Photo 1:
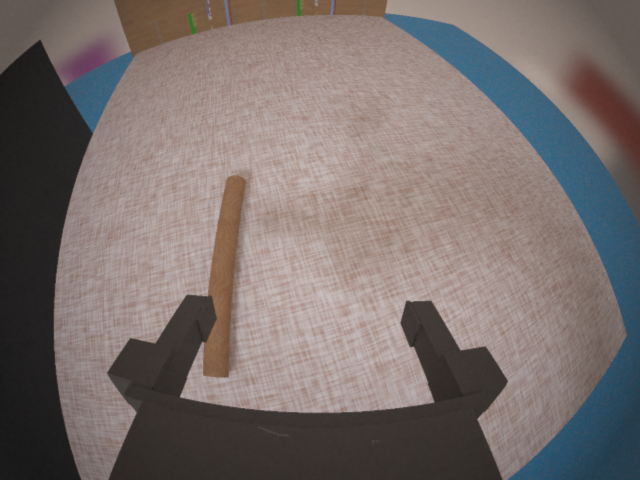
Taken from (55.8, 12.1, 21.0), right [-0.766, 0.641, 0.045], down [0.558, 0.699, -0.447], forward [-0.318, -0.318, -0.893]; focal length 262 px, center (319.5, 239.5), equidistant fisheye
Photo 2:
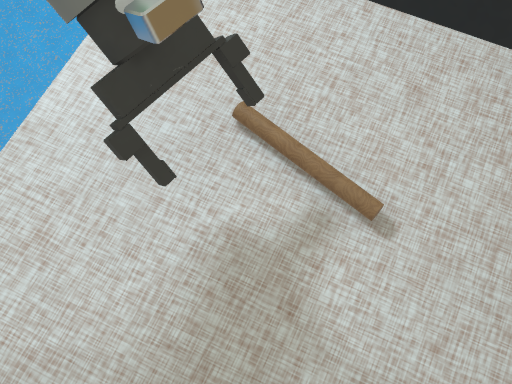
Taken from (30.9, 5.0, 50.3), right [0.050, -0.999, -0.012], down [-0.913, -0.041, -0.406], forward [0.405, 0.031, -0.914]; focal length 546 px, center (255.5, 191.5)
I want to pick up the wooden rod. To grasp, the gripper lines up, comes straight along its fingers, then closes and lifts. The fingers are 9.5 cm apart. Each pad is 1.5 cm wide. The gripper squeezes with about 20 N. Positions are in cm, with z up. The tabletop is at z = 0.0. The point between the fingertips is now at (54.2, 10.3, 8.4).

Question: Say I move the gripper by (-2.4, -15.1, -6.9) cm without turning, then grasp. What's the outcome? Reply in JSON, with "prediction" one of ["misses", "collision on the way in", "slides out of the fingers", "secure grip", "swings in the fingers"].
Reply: {"prediction": "secure grip"}

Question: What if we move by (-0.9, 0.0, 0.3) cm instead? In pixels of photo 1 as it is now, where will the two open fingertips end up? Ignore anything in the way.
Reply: (227, 295) and (416, 298)

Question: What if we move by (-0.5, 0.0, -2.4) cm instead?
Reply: (234, 311) and (394, 314)
